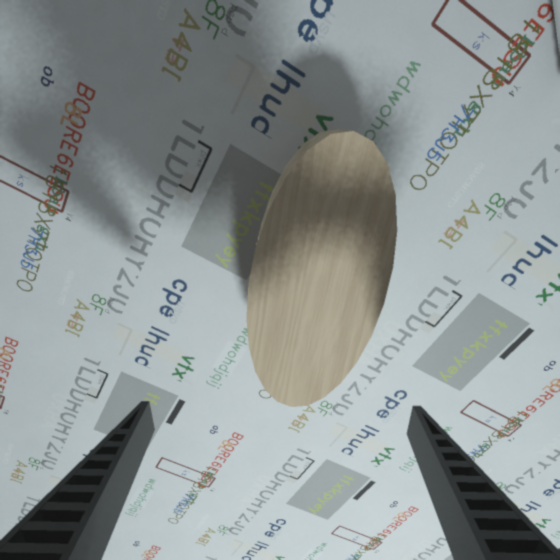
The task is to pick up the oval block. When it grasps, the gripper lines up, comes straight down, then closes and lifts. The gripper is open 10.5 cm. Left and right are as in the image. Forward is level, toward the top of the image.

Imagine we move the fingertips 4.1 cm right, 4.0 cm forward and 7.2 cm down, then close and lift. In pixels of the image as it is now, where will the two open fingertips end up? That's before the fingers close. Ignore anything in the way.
(261, 261) and (453, 264)

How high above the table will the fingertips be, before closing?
0.6 cm

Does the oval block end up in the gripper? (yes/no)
no

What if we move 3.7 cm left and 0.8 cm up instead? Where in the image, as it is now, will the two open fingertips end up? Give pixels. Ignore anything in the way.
(50, 431) and (320, 435)

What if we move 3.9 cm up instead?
(107, 514) and (451, 521)
